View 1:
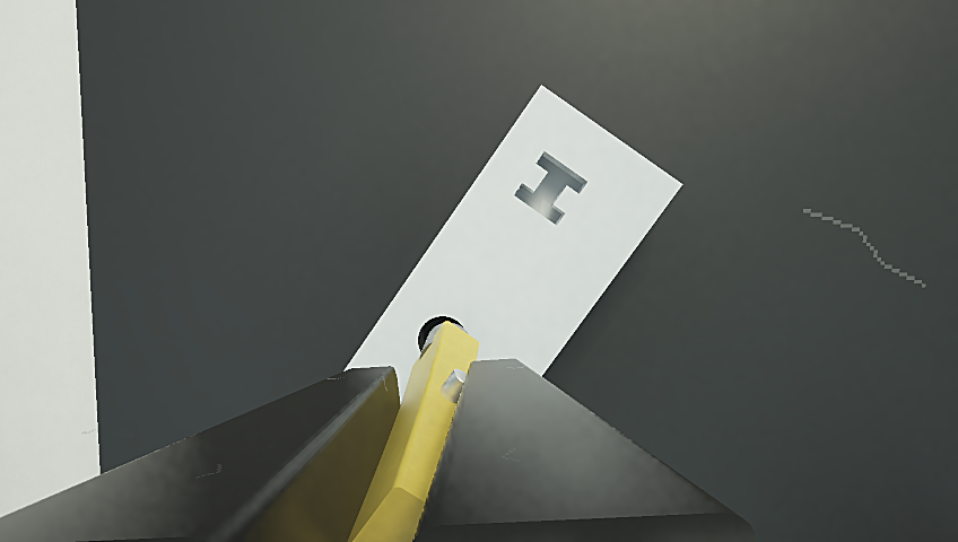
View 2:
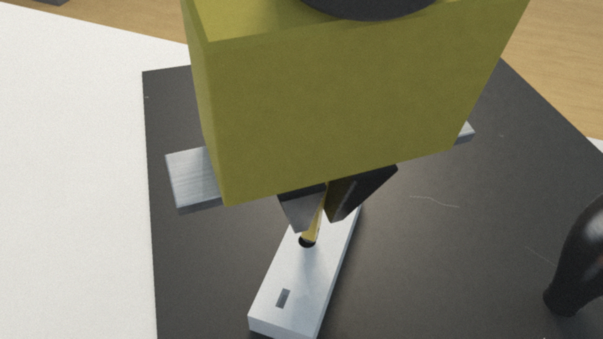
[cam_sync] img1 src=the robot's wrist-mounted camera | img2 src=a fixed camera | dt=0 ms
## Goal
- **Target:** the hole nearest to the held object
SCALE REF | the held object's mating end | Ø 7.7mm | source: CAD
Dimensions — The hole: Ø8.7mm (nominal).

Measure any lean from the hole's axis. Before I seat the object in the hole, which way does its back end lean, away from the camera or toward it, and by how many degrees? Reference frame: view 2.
Toward the camera, by 8.0 degrees.

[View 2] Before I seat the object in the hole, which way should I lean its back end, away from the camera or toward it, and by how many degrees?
Away from the camera, by 8.0 degrees.

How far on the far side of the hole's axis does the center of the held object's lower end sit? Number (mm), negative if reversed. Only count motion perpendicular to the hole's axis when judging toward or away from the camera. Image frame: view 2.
1

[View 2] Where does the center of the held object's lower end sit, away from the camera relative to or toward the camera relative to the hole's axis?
Away

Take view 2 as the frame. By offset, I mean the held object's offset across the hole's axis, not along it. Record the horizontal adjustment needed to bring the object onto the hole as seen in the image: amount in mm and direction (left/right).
1 mm left

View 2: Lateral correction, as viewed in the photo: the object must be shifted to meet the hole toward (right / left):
Left

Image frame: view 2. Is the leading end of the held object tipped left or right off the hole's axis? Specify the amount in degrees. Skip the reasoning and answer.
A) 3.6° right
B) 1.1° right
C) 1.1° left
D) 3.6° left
D

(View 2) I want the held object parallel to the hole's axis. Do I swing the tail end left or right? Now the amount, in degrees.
Left, 3.6°

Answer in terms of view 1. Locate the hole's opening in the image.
(442, 340)

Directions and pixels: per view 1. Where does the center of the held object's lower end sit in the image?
(449, 342)

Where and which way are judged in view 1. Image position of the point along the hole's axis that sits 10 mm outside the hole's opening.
(434, 353)

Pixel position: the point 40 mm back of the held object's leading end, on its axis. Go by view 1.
(413, 485)

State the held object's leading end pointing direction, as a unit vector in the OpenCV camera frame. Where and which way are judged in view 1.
[0.04, -0.23, 0.97]

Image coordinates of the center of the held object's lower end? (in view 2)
(309, 236)

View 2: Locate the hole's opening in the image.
(307, 240)

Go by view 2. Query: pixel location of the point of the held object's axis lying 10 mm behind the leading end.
(311, 225)

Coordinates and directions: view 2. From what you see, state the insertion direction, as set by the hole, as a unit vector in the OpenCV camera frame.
[-0.01, 0.69, 0.72]

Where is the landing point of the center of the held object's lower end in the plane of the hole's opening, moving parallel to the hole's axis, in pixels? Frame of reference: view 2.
(309, 239)

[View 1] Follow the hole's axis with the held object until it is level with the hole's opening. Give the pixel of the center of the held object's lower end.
(450, 339)
